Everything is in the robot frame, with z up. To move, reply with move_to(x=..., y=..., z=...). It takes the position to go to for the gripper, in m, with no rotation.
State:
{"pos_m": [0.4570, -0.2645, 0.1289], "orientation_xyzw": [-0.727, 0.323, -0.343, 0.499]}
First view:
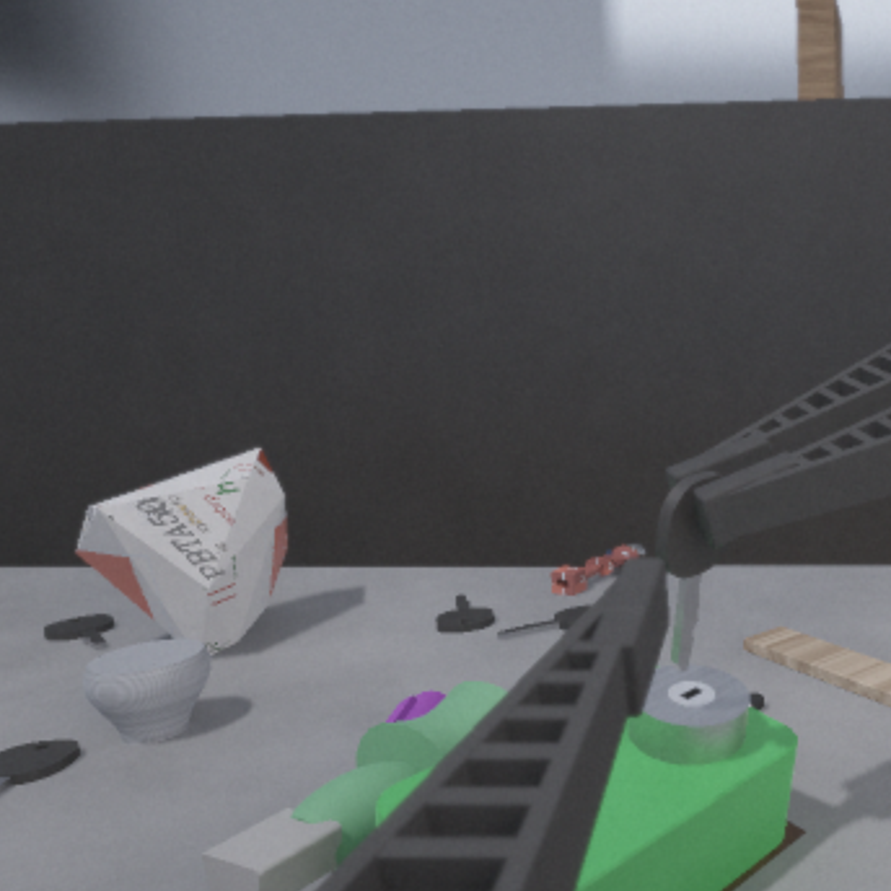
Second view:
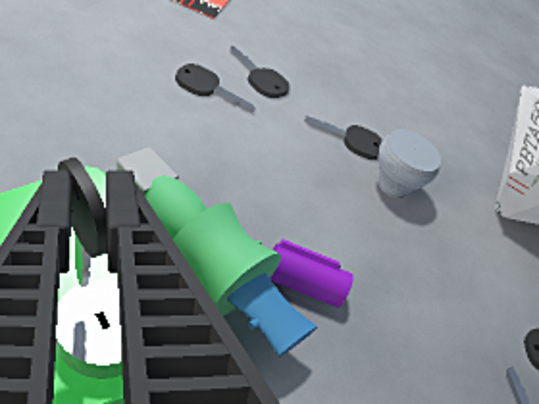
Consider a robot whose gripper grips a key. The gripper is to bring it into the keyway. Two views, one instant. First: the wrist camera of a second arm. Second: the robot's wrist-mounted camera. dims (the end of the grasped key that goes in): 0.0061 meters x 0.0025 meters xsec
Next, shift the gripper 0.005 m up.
move_to(x=0.4570, y=-0.2645, z=0.1339)
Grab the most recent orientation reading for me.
[-0.727, 0.323, -0.343, 0.499]
